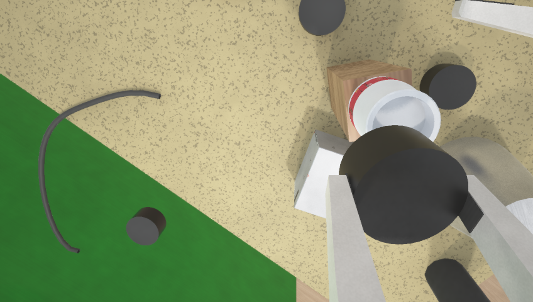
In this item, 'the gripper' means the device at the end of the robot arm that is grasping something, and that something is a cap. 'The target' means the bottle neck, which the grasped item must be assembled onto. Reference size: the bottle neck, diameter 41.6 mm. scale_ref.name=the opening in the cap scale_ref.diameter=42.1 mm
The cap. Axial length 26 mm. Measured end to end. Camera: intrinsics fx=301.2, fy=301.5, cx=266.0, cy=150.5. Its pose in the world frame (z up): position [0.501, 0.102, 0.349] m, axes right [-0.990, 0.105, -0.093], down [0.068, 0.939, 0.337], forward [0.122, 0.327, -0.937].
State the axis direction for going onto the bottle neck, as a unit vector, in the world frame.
[0.00, 0.00, -1.00]

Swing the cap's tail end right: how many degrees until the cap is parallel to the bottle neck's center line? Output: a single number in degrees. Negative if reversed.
-5.3

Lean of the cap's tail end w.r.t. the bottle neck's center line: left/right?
Right

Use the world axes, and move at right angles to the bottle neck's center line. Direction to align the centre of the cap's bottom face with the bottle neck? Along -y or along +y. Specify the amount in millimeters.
11 mm -y

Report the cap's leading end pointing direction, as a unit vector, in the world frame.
[0.08, -0.09, -0.99]

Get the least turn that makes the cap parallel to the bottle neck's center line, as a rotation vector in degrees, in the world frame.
[5, 5, 0]

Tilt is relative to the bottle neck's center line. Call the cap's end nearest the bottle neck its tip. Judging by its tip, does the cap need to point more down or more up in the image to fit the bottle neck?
down

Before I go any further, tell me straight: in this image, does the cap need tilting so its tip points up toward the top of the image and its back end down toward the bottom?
No

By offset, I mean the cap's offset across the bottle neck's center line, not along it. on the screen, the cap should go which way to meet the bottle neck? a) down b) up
b

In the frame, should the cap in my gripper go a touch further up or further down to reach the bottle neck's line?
up
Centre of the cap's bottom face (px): (386, 170)
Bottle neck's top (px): (403, 126)
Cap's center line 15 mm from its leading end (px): (399, 186)
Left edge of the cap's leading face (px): (338, 170)
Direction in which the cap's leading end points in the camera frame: [0.00, -0.41, 0.91]
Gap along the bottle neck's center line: 36 mm
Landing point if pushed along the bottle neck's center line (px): (369, 146)
